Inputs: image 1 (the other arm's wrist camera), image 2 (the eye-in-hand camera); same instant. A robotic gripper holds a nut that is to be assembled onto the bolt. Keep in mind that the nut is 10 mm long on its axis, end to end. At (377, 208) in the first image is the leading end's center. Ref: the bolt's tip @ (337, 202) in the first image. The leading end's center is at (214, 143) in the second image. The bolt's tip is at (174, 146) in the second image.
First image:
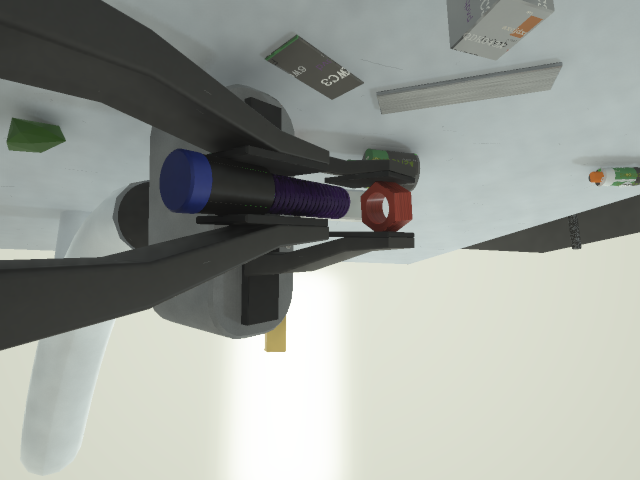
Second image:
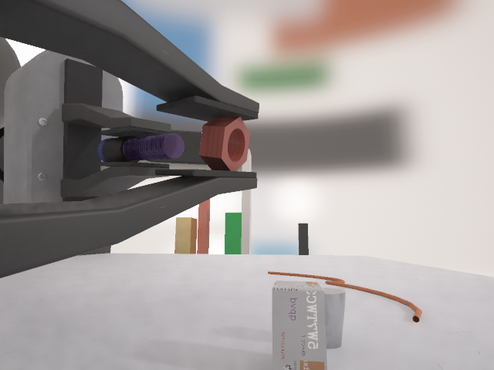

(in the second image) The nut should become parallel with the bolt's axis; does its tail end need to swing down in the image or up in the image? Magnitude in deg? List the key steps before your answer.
Leading end at (214, 143)
10 mm back along its center line: (236, 145)
If it were straight, that would be at (233, 141)
The difference has a component of 4.1 px down in the image
At about 2.64 px/mm, that's 4.1 / 2.64 = 1.6 mm
Its tail end leans asin(1.6 / 10) = 9° that way, so its leading end points up in the image
So: up, 9°

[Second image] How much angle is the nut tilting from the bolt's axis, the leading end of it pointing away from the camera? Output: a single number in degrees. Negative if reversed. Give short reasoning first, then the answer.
If it were straight, the nut would be seen about 44° from end-on
It's seen about 55° from end-on
Its tail end leans 55 - 44 = 11° away from the camera, so its leading end points toward the camera
So: -11
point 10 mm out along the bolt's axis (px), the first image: (353, 205)
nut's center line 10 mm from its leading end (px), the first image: (393, 206)
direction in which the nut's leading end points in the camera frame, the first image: [-0.79, 0.11, -0.61]
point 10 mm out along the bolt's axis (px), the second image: (188, 144)
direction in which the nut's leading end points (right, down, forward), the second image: [-0.87, -0.15, 0.46]
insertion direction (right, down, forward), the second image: [-0.76, -0.04, 0.65]
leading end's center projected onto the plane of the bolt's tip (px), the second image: (174, 146)
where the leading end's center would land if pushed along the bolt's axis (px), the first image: (338, 202)
